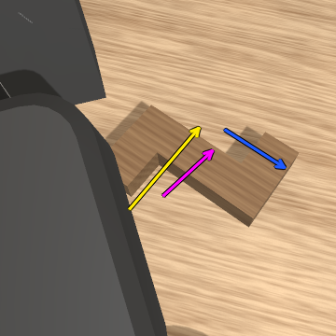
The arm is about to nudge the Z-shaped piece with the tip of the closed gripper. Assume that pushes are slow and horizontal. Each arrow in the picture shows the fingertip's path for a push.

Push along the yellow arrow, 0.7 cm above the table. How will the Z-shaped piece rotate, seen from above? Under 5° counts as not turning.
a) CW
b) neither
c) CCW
a
